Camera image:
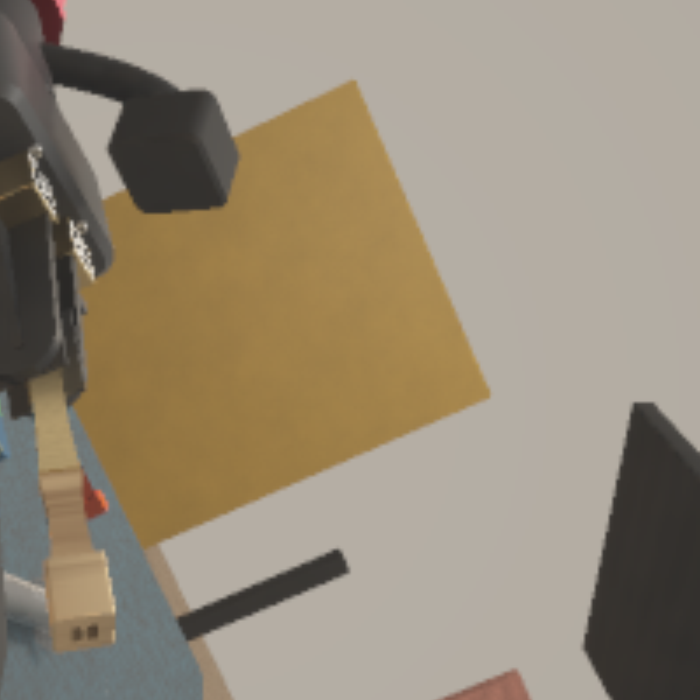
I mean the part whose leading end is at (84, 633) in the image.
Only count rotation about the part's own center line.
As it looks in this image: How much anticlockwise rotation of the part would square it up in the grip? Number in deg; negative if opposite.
23.7
